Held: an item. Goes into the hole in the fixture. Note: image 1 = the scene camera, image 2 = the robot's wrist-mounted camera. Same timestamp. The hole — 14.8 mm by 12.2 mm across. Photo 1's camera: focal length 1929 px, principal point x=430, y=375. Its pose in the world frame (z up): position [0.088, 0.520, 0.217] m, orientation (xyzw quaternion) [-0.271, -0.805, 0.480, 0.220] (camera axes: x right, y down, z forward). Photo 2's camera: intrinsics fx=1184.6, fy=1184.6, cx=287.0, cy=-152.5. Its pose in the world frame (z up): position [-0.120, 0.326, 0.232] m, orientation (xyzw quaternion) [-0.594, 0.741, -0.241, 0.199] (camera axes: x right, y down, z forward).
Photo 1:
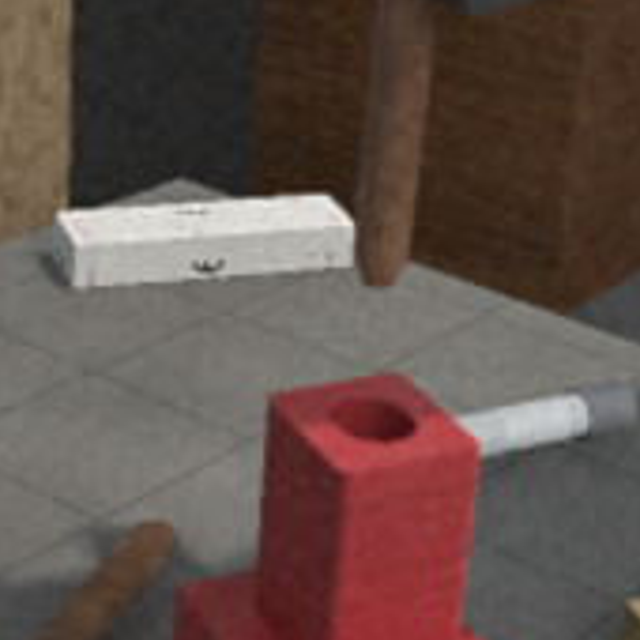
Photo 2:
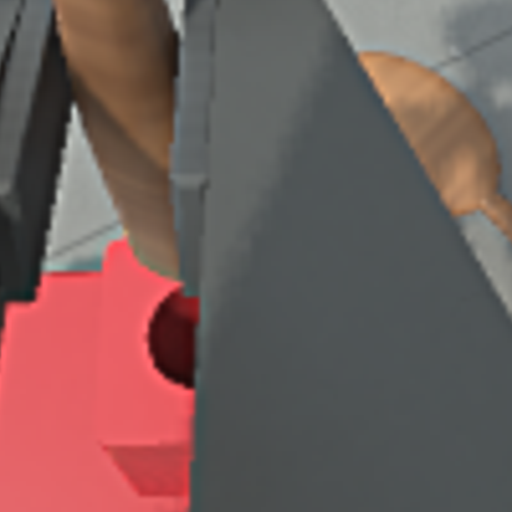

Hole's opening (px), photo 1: x=372, y=419
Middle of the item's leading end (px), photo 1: x=376, y=280
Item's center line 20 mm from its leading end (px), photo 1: x=392, y=147
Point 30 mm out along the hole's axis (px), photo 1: x=389, y=234
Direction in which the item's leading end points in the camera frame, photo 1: [-0.12, 0.89, 0.43]
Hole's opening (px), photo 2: x=208, y=333
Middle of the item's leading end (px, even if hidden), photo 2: x=181, y=252
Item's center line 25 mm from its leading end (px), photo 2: x=158, y=168
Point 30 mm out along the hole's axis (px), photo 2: x=189, y=254
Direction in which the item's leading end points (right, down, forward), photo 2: [0.01, 0.57, 0.82]
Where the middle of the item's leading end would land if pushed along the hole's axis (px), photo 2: x=197, y=314
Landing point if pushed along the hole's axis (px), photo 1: x=363, y=426
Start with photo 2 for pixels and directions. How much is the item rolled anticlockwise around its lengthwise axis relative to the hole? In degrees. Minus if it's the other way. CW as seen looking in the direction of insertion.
-26.1
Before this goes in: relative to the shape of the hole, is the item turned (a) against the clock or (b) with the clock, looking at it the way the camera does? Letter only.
b
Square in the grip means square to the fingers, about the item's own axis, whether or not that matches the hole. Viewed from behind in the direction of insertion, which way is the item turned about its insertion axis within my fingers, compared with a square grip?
Clockwise
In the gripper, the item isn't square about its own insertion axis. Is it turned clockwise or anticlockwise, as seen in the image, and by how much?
clockwise, 26.1°
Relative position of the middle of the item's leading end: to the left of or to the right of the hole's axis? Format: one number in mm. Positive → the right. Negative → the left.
-0.7
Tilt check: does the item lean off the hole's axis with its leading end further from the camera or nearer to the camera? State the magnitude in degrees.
1.4 deg further
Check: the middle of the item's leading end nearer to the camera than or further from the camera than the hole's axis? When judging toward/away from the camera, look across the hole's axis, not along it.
Further
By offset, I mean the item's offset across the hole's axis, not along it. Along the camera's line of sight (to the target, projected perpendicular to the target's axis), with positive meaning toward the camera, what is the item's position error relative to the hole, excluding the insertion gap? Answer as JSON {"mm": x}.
{"mm": -2.6}
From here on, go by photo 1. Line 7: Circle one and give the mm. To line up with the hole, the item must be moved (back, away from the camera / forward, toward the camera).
Back, away from the camera, 2.3 mm
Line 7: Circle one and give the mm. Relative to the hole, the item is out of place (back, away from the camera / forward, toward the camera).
Forward, toward the camera, 2.3 mm
